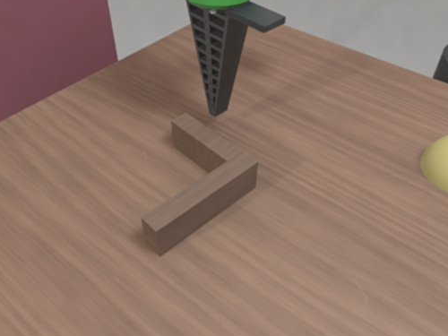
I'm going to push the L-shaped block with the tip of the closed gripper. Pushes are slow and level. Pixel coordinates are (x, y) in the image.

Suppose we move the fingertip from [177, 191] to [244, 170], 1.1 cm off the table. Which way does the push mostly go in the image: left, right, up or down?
right

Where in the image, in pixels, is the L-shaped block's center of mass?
[204, 178]

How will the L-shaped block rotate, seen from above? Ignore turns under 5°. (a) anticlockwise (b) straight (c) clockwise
b
